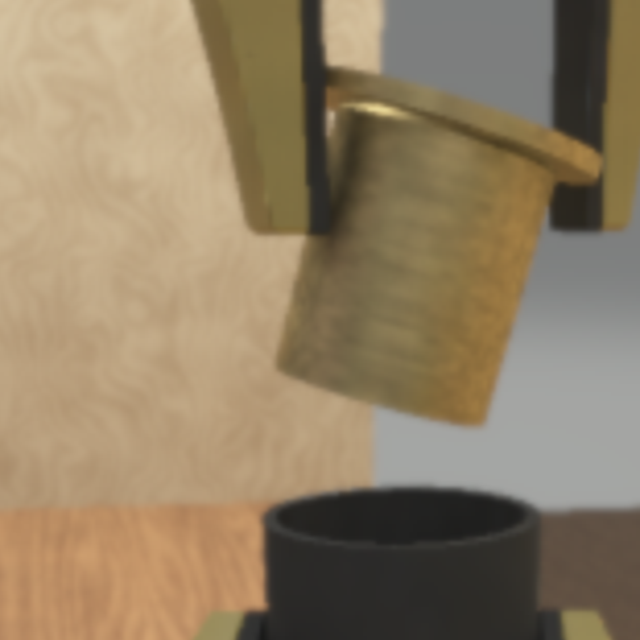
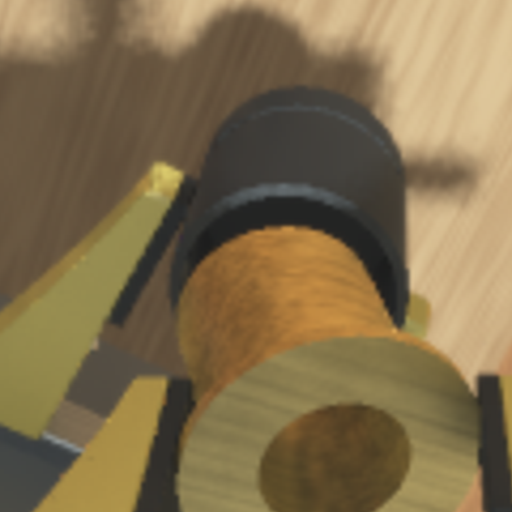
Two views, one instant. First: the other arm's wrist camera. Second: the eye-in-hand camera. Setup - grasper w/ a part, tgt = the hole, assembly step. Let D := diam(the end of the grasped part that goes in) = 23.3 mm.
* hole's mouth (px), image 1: (402, 513)
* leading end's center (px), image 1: (380, 396)
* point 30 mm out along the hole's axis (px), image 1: (397, 220)
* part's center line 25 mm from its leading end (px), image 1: (443, 157)
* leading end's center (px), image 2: (277, 315)
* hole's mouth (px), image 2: (289, 295)
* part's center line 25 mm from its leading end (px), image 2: (326, 443)
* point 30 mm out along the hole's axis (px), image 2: (271, 424)
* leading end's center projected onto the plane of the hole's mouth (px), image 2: (284, 268)
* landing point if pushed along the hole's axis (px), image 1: (382, 507)
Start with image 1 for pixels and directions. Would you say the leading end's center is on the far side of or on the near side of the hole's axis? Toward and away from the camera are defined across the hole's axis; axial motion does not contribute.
far side
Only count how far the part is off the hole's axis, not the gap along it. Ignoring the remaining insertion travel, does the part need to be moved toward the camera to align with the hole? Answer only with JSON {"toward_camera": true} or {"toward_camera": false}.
{"toward_camera": true}
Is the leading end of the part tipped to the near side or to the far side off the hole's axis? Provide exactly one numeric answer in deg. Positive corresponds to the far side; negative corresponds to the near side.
-3
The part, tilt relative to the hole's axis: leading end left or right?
left
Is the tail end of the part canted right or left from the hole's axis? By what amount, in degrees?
right, 16°
